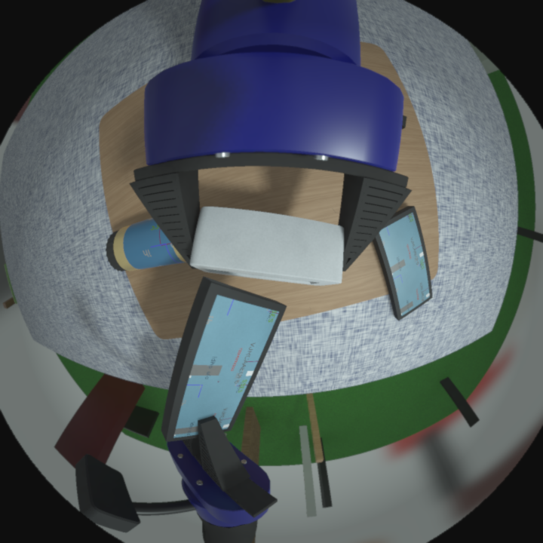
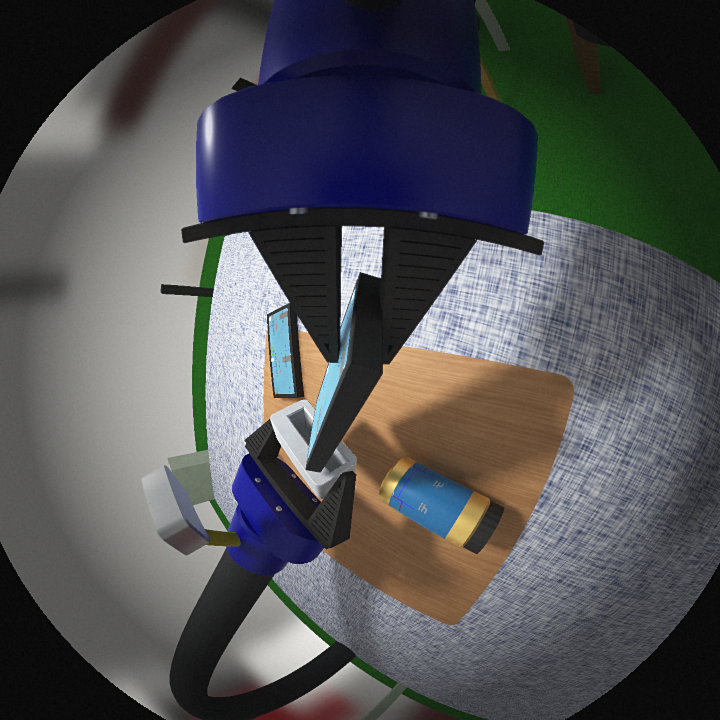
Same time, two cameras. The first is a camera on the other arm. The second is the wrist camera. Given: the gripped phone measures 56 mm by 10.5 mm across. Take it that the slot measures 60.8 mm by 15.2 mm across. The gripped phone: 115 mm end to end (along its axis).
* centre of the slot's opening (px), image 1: (261, 277)
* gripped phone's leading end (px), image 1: (250, 293)
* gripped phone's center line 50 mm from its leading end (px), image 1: (220, 368)
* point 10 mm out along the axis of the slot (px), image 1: (259, 294)
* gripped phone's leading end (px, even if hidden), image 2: (317, 435)
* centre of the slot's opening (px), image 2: (315, 437)
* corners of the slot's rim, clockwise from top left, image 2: (288, 415), (303, 408), (347, 460), (330, 471)
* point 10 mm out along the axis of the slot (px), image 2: (314, 430)
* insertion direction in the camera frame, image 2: [-0.08, 0.75, 0.65]
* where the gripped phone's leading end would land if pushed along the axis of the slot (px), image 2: (318, 441)
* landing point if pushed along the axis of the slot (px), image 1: (252, 276)
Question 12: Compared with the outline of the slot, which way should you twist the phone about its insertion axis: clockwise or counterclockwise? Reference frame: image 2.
Twist it counterclockwise.
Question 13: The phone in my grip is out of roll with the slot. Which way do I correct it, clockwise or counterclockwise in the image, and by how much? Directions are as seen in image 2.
Counterclockwise, by 40.3°.
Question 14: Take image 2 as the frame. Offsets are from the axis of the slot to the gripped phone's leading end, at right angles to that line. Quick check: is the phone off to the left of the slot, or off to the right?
It's off to the right.
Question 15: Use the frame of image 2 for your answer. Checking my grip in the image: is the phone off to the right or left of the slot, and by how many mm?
Right, 2.1 mm
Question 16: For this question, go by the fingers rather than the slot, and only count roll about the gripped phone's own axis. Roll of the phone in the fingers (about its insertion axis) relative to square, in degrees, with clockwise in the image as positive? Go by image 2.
2.0°
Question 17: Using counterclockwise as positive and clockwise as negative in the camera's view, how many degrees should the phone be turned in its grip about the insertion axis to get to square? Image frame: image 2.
+2.0°
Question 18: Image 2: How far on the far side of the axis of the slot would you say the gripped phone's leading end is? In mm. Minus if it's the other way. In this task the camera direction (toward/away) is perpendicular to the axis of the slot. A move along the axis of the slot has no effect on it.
-4.5
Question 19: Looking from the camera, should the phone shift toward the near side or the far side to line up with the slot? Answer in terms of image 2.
Far side
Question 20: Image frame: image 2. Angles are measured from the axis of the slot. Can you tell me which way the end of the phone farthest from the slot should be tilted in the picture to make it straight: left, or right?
Left
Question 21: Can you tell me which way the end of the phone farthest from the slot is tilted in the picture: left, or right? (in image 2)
Right
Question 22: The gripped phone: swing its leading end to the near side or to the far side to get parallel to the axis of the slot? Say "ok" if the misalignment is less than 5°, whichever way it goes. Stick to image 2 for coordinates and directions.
near side
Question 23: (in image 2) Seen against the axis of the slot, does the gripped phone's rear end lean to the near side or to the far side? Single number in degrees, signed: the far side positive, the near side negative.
-12.0
